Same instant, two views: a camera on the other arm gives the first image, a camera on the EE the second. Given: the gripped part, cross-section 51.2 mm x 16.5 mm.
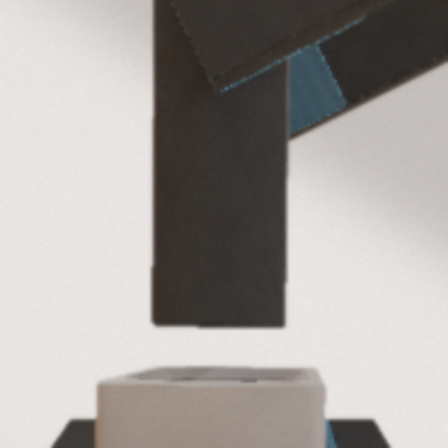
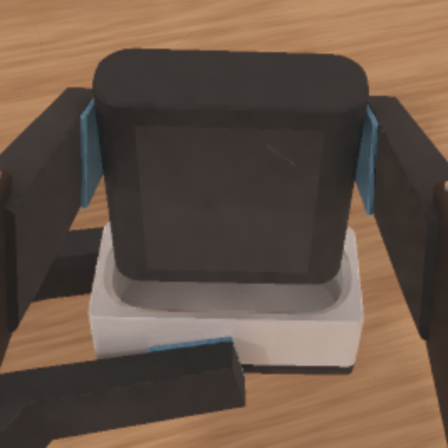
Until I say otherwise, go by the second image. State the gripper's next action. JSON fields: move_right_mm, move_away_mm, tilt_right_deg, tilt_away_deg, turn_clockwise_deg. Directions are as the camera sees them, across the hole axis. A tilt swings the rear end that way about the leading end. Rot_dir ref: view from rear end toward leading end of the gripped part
{"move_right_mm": 0.0, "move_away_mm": 0.0, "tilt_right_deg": 0, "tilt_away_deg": 0, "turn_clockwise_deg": 0}
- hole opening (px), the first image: (226, 372)
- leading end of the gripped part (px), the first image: (226, 328)
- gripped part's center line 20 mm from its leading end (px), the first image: (227, 184)
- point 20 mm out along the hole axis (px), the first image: (227, 229)
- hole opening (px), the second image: (228, 269)
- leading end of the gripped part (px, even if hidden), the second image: (228, 253)
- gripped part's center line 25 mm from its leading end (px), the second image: (229, 180)
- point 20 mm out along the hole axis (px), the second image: (229, 214)
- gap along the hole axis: 6.1 mm
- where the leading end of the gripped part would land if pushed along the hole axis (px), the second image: (228, 269)
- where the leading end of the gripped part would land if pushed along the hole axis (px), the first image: (226, 372)
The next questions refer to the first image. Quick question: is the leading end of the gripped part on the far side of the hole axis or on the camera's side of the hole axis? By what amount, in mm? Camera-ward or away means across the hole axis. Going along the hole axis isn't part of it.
0.0 mm
